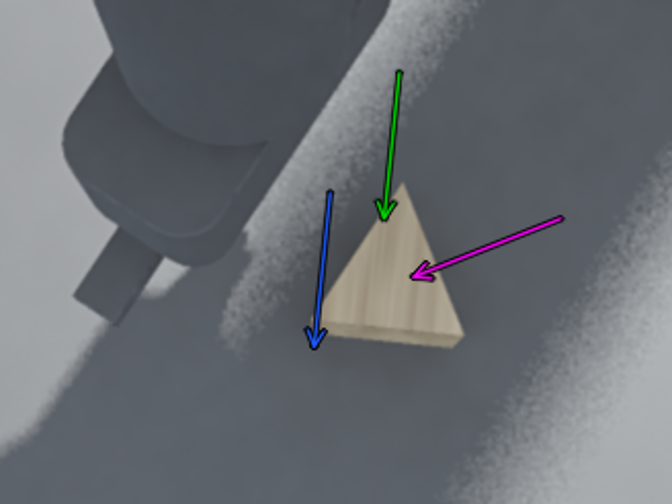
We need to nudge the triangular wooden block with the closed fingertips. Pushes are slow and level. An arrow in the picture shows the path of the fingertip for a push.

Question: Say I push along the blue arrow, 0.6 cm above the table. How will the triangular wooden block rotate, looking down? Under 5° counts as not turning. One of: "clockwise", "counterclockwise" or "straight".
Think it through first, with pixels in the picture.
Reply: The push goes from (330, 192) to (314, 346).
In the picture, it goes mostly down.
The center of mass is at (389, 287). Projected to the push's height, it's at (387, 291).
The push's line passes left of the center of mass.
Pushing down, left of the center of mass, turns it counterclockwise.
Answer: counterclockwise
